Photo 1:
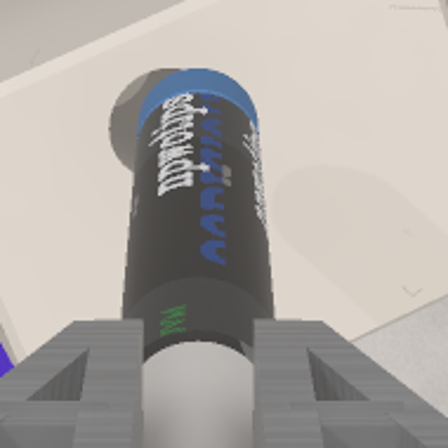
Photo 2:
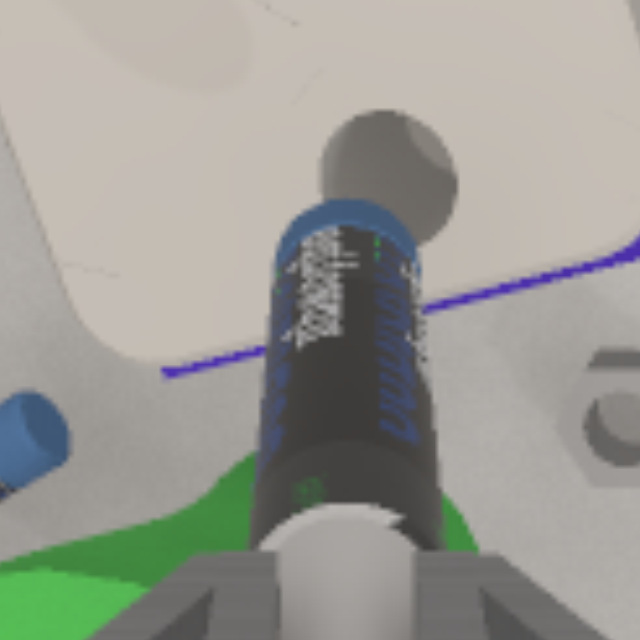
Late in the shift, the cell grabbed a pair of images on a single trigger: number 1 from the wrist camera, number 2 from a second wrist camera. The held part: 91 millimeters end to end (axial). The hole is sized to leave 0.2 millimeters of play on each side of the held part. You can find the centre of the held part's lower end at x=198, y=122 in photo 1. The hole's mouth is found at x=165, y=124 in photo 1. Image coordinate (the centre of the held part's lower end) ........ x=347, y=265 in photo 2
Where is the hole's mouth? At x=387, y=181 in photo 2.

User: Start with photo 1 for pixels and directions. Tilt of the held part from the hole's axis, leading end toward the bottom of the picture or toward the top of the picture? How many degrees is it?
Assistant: 0 deg
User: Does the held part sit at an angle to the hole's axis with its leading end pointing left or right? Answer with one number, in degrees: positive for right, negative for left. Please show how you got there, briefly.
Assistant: Leading end at x=198, y=122
50 mm back along its center line: x=198, y=323
If it were straight, that would be at x=391, y=308
The difference has a component of 184.5 px left
At about 12.16 px/mm, that's 184.5 / 12.16 = 15.2 mm
Its tail end leans asin(15.2 / 50) = 18° that way, so its leading end points right
Answer: 18
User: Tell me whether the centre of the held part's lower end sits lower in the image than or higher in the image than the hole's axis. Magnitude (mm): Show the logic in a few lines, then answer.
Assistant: Leading end at x=198, y=122, hole at x=165, y=124
Gap along the axis ≈ 12.0 mm
Pushed straight in, it lands at x=163, y=89
Its miss has a component of 34.9 px toward the top of the picture
Scale that way ≈ 9.03 px/mm
Offset = 34.9 / 9.03 = 3.9 mm
Answer: Higher, 3.9 mm
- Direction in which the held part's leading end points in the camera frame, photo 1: [0.00, -0.36, 0.93]
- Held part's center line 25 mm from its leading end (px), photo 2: x=347, y=368
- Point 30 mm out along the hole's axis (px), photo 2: x=272, y=285
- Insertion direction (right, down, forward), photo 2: [0.30, -0.35, 0.89]
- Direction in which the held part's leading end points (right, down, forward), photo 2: [0.00, -0.36, 0.93]
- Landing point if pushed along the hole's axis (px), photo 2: x=389, y=225
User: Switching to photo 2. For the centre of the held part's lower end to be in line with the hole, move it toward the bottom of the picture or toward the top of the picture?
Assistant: Up
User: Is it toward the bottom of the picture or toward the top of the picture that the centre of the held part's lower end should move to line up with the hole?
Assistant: Up
